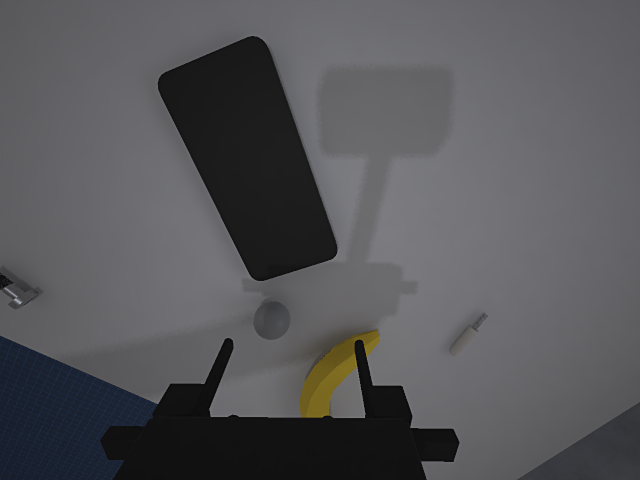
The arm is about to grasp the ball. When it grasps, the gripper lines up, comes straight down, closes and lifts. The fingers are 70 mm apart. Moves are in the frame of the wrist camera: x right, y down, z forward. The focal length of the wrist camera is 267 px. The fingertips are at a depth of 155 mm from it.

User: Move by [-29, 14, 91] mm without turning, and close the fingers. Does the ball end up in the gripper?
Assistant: Yes.
